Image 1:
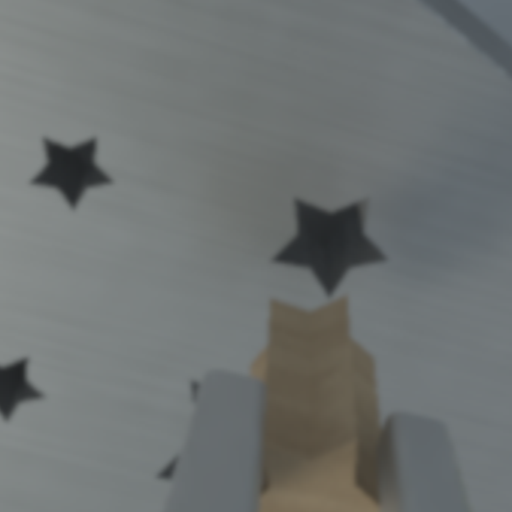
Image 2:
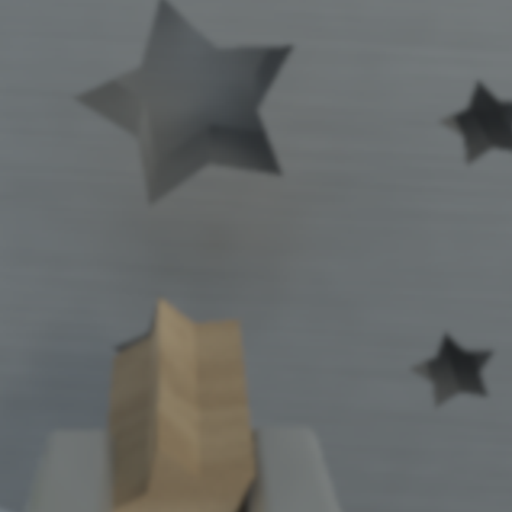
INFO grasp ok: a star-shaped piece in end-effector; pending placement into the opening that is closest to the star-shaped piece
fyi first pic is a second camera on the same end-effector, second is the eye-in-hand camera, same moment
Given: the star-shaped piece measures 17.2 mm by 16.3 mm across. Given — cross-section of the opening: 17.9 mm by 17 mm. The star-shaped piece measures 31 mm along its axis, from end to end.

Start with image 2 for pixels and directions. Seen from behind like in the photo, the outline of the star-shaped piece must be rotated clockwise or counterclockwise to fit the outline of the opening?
clockwise
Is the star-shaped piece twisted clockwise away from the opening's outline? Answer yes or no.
No
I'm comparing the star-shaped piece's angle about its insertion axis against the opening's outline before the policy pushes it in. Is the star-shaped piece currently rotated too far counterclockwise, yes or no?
Yes.
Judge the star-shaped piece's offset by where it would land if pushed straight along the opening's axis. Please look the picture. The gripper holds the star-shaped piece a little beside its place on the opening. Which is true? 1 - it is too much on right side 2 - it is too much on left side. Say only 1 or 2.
1
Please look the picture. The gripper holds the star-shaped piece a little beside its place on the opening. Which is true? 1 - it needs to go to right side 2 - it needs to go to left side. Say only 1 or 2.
2
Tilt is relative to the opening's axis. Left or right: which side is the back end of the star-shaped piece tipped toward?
Right
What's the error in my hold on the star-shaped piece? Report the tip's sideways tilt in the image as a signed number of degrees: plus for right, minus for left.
-3°
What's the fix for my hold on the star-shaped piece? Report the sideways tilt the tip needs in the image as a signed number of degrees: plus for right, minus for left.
3°
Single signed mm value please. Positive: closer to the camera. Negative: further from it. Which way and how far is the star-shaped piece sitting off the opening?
8.2
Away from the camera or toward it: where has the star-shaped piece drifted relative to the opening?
Toward it
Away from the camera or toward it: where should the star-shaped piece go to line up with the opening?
Away from it
